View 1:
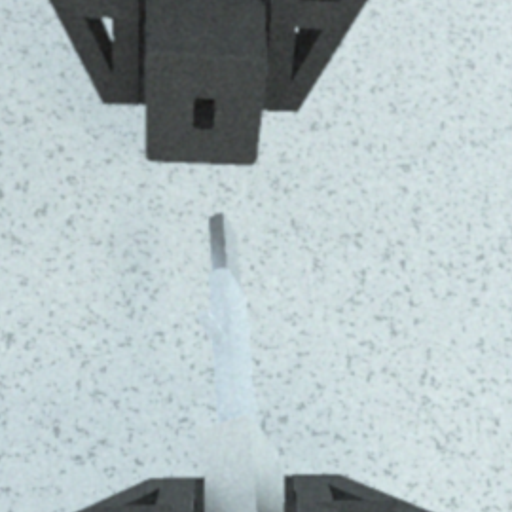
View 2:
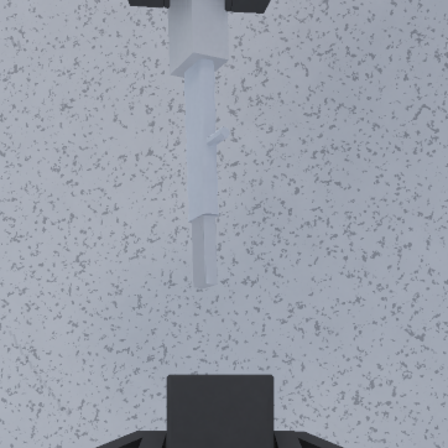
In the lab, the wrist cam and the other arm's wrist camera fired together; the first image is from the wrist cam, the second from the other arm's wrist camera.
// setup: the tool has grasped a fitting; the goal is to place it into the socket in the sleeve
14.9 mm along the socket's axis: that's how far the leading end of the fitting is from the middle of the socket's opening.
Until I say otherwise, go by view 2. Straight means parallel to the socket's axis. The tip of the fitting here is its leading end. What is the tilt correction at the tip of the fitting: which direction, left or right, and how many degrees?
Left, 2°

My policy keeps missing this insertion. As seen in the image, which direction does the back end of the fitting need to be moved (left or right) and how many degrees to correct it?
Right, 2 degrees

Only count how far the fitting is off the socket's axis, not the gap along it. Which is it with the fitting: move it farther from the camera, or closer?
Move it closer to the camera, 5.2 mm.

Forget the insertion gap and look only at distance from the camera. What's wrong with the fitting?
Too far from the camera.

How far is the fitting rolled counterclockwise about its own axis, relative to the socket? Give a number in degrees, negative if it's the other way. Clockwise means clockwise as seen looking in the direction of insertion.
28

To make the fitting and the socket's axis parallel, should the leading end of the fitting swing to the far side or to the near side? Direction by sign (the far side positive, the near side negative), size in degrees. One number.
-1

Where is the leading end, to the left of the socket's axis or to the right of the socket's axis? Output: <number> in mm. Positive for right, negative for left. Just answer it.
-2.4

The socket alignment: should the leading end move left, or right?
right

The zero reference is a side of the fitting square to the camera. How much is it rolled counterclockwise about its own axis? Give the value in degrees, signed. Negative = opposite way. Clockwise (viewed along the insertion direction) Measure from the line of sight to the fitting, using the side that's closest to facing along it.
27
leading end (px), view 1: (222, 225)
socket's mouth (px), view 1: (203, 114)
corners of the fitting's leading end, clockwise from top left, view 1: (207, 216), (222, 210), (237, 233), (222, 239)
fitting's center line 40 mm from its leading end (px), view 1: (241, 482)
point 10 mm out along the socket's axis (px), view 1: (204, 167)
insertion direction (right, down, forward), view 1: [-0.03, -0.86, 0.50]
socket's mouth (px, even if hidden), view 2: (220, 376)
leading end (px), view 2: (205, 286)
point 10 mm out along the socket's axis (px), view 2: (220, 312)
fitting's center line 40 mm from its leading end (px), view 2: (197, 30)
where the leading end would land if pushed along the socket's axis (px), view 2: (205, 378)
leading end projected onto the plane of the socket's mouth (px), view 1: (220, 145)

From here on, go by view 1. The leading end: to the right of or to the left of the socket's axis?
right

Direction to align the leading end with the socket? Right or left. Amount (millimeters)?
left, 2.1 mm
